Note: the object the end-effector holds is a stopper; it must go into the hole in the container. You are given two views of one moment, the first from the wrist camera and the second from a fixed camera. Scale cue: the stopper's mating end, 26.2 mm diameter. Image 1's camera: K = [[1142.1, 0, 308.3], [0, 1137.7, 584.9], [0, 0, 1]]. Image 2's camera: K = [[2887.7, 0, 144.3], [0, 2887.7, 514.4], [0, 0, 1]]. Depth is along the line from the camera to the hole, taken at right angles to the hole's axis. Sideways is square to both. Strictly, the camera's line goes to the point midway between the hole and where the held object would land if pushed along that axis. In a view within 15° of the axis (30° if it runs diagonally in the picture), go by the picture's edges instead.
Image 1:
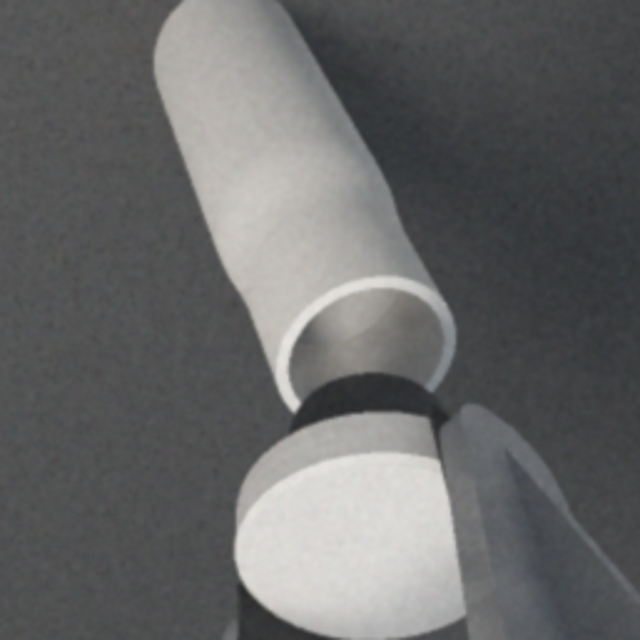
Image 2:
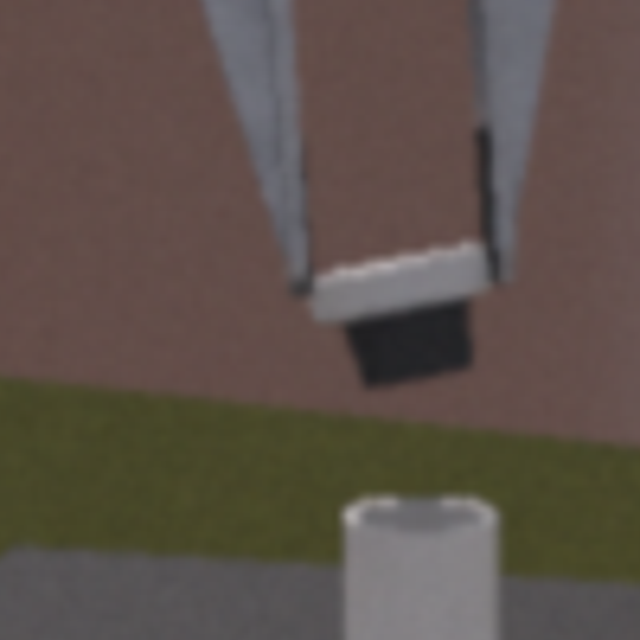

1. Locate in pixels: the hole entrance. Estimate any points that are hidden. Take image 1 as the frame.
[366, 358]
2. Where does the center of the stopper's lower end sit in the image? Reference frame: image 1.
[368, 433]
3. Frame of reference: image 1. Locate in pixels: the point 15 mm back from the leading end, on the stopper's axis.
[373, 510]
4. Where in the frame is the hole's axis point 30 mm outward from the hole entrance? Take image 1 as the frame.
[423, 478]
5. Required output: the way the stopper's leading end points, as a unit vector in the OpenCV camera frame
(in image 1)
[-0.01, -0.77, 0.64]
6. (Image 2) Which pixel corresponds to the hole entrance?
[421, 515]
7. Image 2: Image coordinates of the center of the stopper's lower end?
[418, 377]
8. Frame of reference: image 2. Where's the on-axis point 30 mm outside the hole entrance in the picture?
[422, 370]
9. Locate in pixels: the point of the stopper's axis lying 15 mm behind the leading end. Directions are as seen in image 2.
[404, 305]
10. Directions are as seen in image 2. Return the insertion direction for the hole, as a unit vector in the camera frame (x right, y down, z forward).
[0.02, 0.97, 0.24]
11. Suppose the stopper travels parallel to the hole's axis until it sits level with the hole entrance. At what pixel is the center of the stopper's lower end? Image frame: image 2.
[417, 503]
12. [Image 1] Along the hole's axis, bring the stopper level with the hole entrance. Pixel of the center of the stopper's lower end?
[322, 328]
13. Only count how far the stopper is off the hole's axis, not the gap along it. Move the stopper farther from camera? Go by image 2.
No
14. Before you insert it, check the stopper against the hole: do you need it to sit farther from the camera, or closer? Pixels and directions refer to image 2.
Closer
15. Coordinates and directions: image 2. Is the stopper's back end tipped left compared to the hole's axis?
yes
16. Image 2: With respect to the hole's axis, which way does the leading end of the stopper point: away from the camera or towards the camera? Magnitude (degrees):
7 degrees towards
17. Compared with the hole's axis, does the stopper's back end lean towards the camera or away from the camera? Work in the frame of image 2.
away
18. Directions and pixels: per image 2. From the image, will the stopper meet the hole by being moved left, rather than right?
No
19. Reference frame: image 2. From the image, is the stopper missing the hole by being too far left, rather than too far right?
Yes
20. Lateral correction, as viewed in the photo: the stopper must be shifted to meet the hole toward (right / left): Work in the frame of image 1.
Right
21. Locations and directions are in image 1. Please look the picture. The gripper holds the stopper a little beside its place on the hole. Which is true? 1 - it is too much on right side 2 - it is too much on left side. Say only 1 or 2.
2
